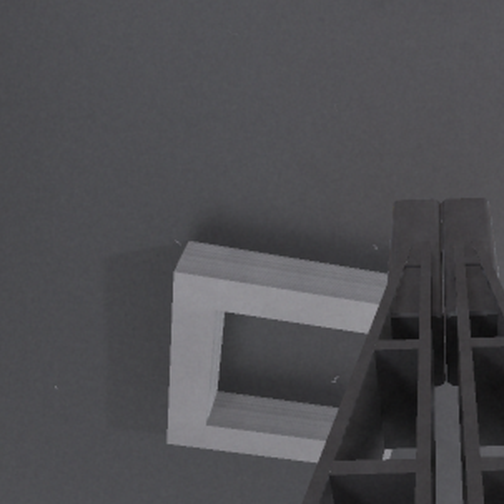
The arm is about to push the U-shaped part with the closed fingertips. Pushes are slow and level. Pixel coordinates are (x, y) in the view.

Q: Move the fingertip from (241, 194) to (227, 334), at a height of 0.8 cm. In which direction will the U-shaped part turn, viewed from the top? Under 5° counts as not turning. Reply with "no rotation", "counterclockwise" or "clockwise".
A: counterclockwise
